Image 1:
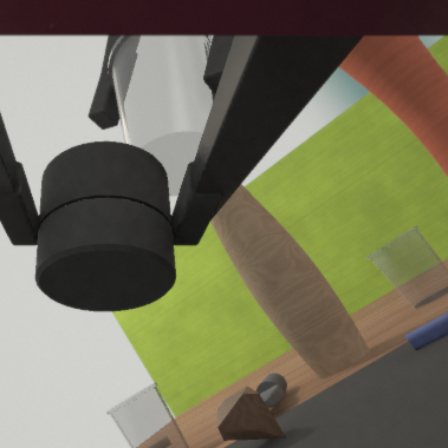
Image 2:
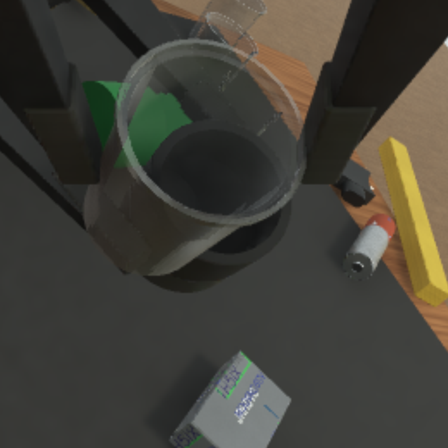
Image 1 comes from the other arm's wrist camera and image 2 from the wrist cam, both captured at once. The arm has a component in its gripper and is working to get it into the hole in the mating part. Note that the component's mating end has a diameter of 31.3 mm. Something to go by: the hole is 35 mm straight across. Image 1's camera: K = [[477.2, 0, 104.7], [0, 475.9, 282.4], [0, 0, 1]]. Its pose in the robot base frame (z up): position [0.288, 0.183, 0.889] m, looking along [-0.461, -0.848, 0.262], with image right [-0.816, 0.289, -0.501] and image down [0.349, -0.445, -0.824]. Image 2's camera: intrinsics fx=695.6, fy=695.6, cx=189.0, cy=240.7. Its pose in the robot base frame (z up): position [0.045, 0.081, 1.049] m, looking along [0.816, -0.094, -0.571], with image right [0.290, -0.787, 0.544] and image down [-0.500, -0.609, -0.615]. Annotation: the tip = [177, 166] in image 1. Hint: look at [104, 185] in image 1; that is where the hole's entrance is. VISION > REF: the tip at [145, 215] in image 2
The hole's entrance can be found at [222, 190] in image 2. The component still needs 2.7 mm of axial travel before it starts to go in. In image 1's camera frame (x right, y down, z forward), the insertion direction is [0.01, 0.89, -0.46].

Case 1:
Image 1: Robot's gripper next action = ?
Tilt the component's back end 3° right, pivoting on its tip. Move the component 23.7 mm left and 3.5 mm away from the camera. Then guide it straight in.
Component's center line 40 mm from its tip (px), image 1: [163, 78]
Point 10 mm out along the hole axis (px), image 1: [104, 162]
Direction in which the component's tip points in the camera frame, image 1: [0.06, 0.90, -0.44]
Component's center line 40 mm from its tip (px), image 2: [202, 144]
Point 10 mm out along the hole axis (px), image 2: [237, 177]
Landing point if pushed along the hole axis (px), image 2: [142, 218]
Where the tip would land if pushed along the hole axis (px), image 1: [178, 173]
